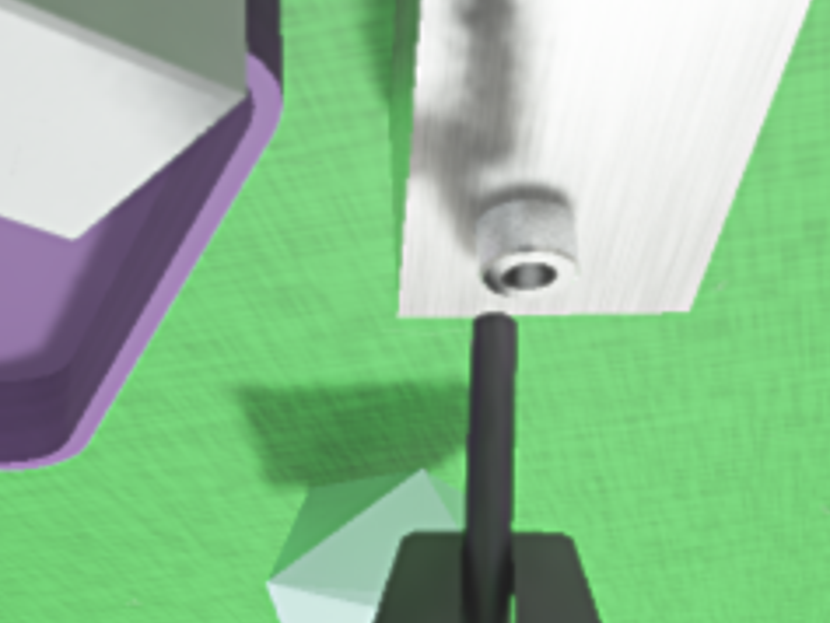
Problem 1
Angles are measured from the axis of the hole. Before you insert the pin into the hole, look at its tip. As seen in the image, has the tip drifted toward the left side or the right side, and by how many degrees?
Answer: The right side, 5 degrees
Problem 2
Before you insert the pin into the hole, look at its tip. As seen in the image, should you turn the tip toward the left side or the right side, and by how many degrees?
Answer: The left side, 5 degrees
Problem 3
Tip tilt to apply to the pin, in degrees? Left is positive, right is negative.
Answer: +5°
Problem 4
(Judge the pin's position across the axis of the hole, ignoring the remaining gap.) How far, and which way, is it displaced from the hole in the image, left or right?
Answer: 3.5 mm left
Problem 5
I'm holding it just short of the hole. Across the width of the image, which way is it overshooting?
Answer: To the left.
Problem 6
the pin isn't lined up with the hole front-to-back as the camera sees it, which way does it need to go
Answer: forward, toward the camera
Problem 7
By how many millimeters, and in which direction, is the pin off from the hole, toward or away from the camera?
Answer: 7.2 mm away from the camera
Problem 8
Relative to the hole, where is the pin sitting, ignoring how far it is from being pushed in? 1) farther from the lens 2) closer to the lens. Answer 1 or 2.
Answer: 1
